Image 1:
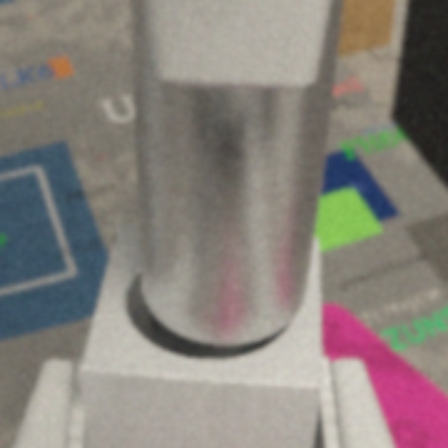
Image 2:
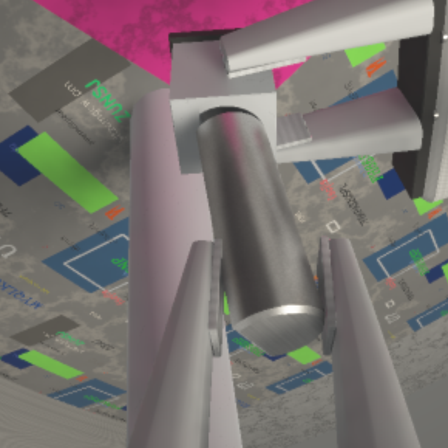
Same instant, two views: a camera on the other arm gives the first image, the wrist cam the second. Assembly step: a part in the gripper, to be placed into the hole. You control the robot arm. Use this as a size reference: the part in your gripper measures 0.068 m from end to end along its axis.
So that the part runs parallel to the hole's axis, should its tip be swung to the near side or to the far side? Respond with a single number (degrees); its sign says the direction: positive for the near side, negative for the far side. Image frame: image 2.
1
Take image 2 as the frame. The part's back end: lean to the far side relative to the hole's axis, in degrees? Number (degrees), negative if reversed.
-1
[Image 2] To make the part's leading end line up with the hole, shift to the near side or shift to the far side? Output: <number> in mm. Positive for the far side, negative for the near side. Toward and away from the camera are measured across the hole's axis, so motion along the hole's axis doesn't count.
2.0
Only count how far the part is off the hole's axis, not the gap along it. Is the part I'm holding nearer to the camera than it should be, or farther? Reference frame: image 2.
It's nearer than it should be.
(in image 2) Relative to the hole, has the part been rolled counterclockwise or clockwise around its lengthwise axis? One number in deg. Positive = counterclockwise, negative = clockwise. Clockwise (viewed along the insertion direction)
24
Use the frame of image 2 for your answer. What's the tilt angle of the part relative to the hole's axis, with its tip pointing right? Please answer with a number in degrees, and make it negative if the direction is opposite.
-7
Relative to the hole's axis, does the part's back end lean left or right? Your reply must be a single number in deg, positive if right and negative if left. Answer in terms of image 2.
7
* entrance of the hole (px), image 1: (210, 297)
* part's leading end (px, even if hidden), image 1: (224, 285)
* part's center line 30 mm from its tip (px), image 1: (232, 115)
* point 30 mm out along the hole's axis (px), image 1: (215, 118)
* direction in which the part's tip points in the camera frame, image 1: [0.01, 0.84, 0.54]
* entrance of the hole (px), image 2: (225, 136)
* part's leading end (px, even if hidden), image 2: (228, 139)
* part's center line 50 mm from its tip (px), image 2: (262, 274)
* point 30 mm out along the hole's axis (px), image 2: (230, 210)
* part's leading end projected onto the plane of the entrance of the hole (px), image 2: (228, 132)
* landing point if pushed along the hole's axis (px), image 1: (223, 303)
